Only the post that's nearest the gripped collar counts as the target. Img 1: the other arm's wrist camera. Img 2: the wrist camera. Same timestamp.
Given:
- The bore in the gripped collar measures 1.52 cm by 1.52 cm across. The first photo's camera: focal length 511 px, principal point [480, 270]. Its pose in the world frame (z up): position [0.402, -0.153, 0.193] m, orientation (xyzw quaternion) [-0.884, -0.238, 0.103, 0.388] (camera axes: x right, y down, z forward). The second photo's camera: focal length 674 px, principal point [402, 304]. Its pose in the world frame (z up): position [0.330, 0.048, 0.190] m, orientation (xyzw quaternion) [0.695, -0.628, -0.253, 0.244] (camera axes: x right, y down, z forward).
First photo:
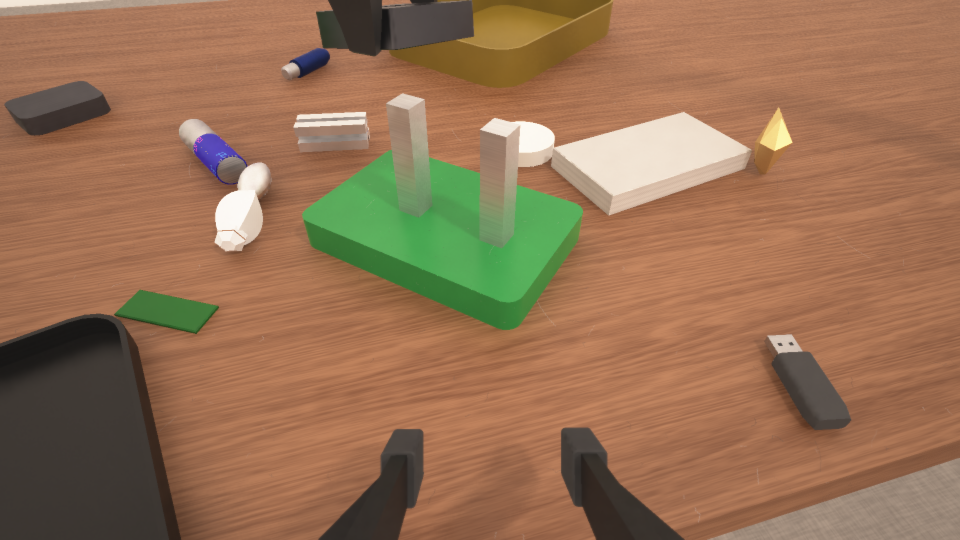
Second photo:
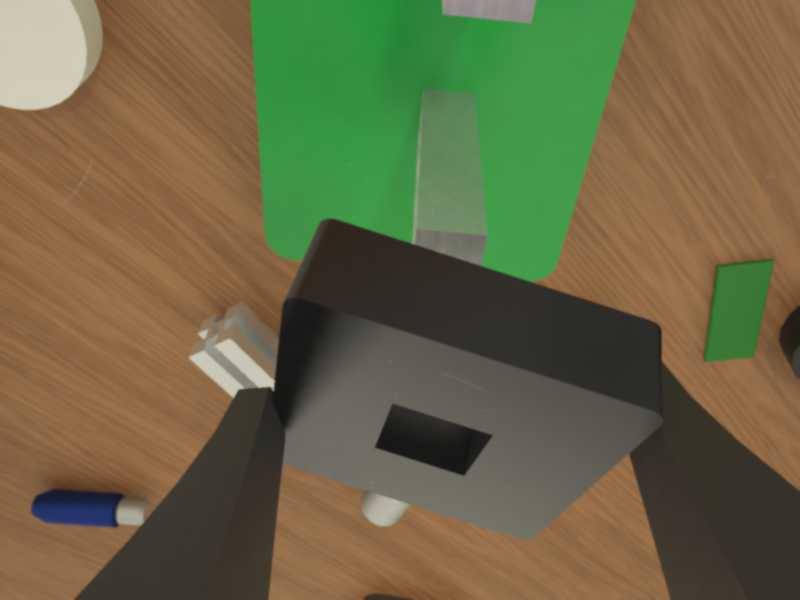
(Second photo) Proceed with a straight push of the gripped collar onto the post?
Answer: Not yet. Tilt the gripped collar's back end 11 deg to the right and 9 deg toward the viewer, pivoting on its leading end. Turn it 8 deg anticlockwise, as seen from its back end. Then slide it straight on.

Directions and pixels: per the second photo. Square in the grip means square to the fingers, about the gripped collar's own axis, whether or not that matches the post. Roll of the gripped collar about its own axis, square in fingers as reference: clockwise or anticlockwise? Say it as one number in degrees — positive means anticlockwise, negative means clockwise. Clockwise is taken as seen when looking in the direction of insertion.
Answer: -18

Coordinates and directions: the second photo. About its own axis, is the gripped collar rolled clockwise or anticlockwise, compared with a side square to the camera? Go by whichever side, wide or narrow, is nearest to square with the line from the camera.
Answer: Clockwise
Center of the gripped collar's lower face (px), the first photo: [399, 42]
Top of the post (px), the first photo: [405, 101]
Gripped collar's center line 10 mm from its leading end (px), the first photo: [396, 17]
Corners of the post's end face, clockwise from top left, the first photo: [385, 103], [402, 93], [424, 99], [408, 109]
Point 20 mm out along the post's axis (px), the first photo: [401, 60]
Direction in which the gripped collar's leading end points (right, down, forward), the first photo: [0.06, 0.87, 0.48]
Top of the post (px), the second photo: [447, 260]
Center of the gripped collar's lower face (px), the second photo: [448, 363]
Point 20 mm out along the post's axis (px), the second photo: [448, 330]
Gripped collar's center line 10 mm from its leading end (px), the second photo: [436, 415]
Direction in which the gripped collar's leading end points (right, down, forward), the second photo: [0.23, -0.75, 0.62]
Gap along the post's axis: 27.9 mm
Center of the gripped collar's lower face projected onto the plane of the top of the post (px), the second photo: [447, 260]
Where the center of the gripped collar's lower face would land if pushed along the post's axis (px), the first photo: [405, 101]

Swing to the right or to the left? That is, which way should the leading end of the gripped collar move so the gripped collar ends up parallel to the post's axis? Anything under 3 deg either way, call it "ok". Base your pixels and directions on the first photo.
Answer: ok
